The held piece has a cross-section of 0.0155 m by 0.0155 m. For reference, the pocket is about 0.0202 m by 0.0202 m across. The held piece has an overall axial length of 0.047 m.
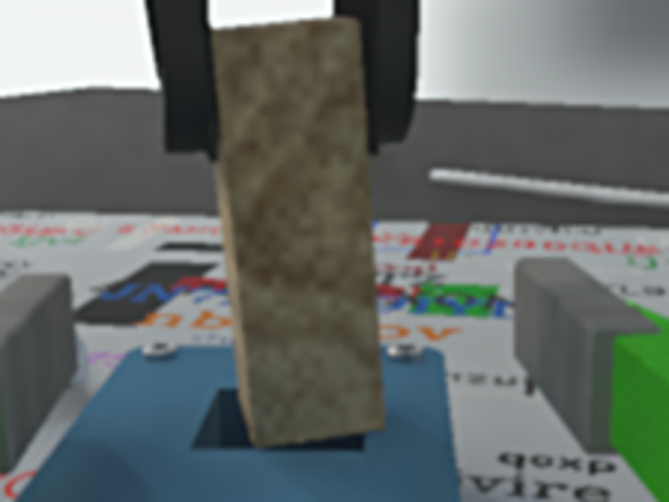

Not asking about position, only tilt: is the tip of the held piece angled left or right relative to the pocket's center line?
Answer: Right

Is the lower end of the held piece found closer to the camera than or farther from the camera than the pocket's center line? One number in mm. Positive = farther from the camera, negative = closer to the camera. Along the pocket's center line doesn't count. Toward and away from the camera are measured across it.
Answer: -0.9

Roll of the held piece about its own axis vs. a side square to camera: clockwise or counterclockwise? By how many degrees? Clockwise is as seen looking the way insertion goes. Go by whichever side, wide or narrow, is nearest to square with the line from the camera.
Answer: 8° counterclockwise

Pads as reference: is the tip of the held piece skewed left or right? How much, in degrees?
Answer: 4° right

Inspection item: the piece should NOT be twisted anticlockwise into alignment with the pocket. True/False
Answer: True

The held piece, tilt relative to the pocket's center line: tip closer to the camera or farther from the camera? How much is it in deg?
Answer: 1° farther
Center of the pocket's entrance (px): (285, 417)
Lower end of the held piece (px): (309, 414)
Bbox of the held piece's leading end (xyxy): [239, 383, 386, 449]
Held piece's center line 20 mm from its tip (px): (295, 256)
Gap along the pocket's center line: 0.7 mm
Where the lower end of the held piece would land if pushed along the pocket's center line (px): (309, 419)
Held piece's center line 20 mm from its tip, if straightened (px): (305, 255)
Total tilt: 4°
